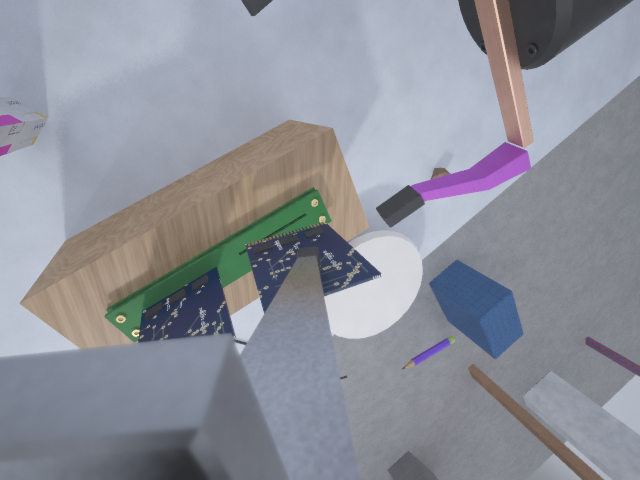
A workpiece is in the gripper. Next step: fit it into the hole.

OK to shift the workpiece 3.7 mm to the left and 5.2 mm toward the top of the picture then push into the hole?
Not yet. That move goes the wrong way. Tilt the workpiece's back end 5 degrees to the right and 3 degrees toward the bottom of the picture, pivoting on its leading end. Turn it 15 degrees anticlockwise, as seen from its back end. Move the workpiece 3.7 mm to the left and 5.2 mm toward the bottom of the picture. Then slide it straight in.
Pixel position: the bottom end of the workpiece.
[286, 233]
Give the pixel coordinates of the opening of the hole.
[273, 233]
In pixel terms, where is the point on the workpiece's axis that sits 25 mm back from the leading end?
[297, 250]
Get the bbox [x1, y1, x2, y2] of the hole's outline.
[238, 212, 306, 255]
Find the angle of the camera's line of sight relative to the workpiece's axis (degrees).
23
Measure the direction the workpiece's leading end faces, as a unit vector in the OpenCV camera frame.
[-0.31, -0.35, 0.88]
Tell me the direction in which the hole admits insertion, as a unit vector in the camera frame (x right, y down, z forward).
[-0.40, -0.38, 0.83]
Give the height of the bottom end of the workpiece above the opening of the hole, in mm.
14.1
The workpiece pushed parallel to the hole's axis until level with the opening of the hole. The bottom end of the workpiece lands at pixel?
[278, 225]
